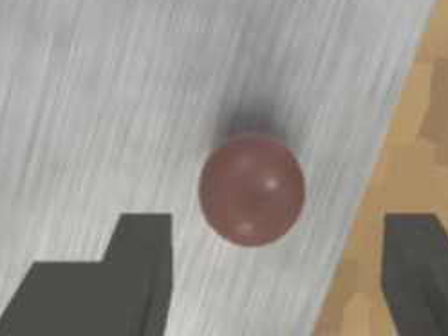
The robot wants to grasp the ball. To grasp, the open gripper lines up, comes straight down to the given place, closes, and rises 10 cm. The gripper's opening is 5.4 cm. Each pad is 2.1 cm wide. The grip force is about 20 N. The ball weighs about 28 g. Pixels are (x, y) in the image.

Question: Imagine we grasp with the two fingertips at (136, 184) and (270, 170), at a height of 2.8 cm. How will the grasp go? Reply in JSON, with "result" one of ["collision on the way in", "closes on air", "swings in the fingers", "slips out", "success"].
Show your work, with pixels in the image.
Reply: Way in: a finger hits the ball at (279, 208).
Answer: {"result": "collision on the way in"}
